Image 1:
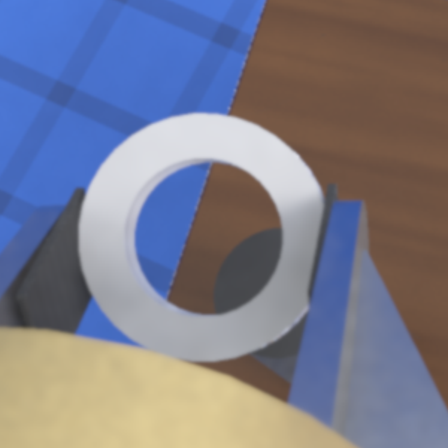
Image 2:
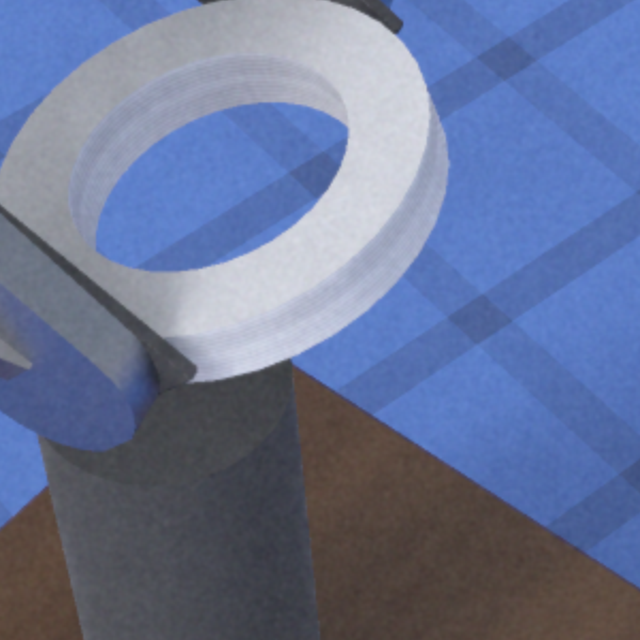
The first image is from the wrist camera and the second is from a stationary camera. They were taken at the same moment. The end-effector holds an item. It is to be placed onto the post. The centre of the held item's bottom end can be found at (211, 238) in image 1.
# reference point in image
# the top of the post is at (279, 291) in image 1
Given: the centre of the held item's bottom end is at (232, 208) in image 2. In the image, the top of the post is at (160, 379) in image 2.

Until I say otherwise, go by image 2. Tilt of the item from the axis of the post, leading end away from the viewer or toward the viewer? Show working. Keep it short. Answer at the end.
If it were straight, the item would be seen about 42° from end-on
It's seen about 47° from end-on
Its top leans 47 - 42 = 5° away from the viewer, so its leading end points toward the viewer
Answer: Toward
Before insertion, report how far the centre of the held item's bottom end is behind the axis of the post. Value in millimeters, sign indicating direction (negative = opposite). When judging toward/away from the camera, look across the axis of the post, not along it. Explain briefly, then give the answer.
Image 2: leading end at (232, 208), post at (160, 379)
Image 1: leading end at (211, 238), post at (279, 291)
Let g be the gap along the axis, d the offset away from image 2's camera, and s the offset to the right in image 2
s ≈ 6.6 mm
In image 2 it looks 10.8 mm out along the axis: 0.62 g + 0.78 d - 0.02 s = 10.8
In image 1 it looks -1.6 mm across the axis (right is positive): -0.98 d + 0.18 s = -1.6
Solving: g = 14.1 mm, d = 2.8 mm
Answer: 2.8
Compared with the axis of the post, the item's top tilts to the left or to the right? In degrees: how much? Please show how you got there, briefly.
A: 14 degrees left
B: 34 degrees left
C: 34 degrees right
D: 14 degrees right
Leading end at (232, 208)
10 mm back along its center line: (181, 107)
If it were straight, that would be at (219, 106)
The difference has a component of 37.4 px to the left
At about 15.35 px/mm, that's 37.4 / 15.35 = 2.4 mm
Its top leans asin(2.4 / 10) = 14° that way, so its leading end points to the right
Answer: A
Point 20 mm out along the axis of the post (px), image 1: (244, 254)
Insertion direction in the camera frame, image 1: [0.06, 0.25, 0.97]
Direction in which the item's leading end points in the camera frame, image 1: [-0.02, 0.01, 1.00]
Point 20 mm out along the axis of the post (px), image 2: (130, 191)
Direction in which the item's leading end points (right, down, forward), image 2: [0.24, 0.60, 0.77]
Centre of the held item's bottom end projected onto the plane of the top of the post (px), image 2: (247, 336)
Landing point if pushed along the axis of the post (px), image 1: (238, 265)
